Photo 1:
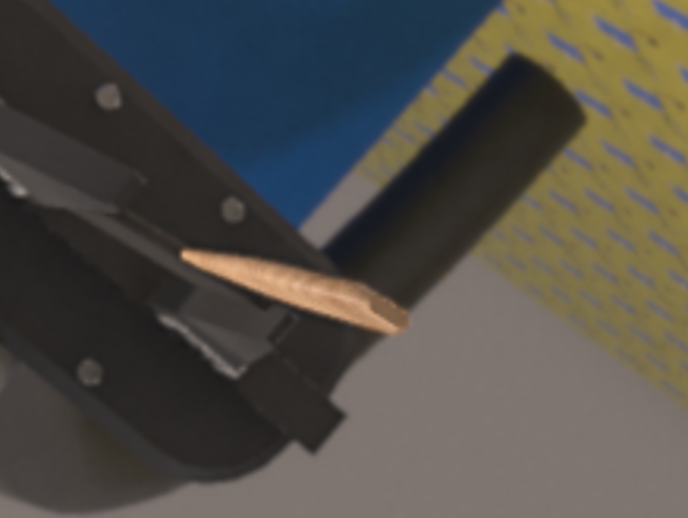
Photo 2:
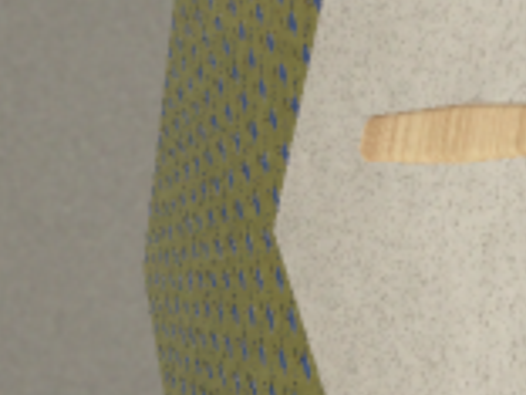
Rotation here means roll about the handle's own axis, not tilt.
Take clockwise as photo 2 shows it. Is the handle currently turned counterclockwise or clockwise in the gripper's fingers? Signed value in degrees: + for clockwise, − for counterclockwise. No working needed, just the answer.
11

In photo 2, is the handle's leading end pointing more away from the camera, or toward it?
Away

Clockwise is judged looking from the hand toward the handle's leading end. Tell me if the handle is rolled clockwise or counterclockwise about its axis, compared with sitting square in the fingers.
Clockwise
